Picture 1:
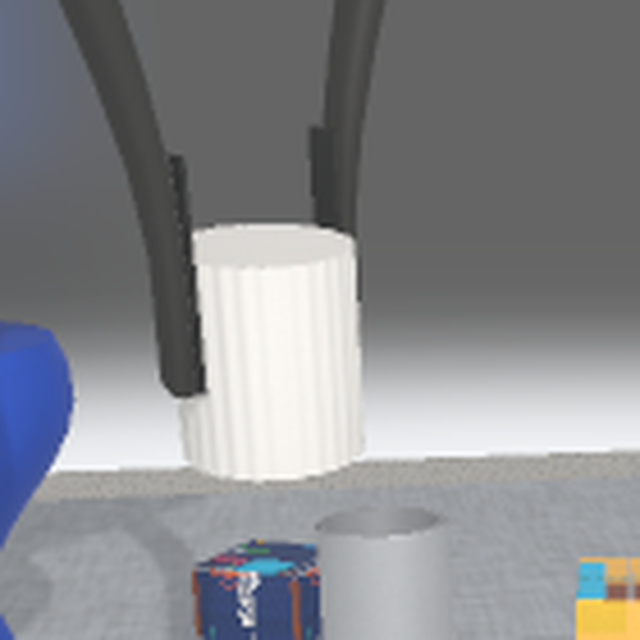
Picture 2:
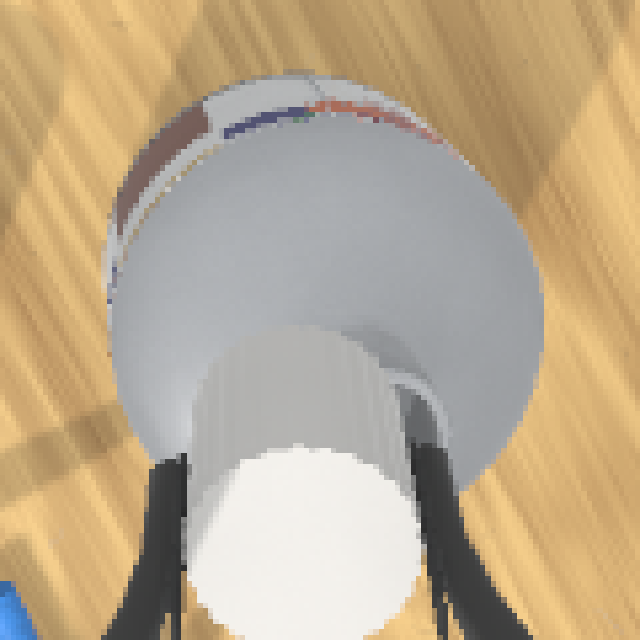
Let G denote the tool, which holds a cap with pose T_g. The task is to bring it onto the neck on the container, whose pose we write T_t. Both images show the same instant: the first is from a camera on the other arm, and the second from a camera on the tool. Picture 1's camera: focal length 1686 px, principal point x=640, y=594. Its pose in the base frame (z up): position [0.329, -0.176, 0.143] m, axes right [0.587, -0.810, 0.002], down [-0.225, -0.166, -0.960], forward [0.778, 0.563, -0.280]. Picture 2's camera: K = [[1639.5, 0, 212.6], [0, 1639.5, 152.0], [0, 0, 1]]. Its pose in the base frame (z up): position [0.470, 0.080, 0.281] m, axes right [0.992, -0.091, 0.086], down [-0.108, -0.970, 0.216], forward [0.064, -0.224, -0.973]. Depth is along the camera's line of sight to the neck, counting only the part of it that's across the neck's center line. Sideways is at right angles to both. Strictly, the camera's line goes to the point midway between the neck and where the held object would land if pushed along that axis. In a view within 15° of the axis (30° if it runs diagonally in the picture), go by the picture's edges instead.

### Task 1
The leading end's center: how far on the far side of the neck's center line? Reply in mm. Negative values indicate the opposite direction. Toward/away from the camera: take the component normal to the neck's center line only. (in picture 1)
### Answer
-2

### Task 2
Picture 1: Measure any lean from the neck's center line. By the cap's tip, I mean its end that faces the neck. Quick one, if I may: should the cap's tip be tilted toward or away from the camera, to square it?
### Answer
Toward

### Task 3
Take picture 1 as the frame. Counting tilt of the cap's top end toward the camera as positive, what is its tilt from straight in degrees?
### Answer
9.0°

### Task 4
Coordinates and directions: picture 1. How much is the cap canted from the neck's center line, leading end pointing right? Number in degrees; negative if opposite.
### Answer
0.6

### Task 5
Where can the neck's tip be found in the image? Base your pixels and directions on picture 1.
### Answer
x=383, y=520

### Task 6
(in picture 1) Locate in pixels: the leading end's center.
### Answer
x=275, y=448

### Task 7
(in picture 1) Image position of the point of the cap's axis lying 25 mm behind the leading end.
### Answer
x=261, y=274

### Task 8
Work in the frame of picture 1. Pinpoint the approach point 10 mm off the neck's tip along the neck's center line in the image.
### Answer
x=380, y=453

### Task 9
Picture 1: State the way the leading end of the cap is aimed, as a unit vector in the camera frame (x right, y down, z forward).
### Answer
[-0.02, 0.90, 0.43]

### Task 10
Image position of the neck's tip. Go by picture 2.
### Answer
x=379, y=439

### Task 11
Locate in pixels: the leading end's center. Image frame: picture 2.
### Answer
x=295, y=418

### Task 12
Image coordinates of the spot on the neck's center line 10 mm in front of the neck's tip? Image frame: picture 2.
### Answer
x=394, y=470

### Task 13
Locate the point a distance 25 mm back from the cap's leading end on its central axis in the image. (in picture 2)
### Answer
x=302, y=531

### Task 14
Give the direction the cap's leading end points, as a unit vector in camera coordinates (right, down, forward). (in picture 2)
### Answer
[0.02, -0.33, 0.94]

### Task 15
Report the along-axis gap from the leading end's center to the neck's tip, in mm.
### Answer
11 mm

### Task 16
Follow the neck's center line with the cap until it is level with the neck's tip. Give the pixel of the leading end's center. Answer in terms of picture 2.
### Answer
x=283, y=385

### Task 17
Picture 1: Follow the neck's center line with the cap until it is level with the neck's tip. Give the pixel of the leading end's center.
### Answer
x=279, y=527
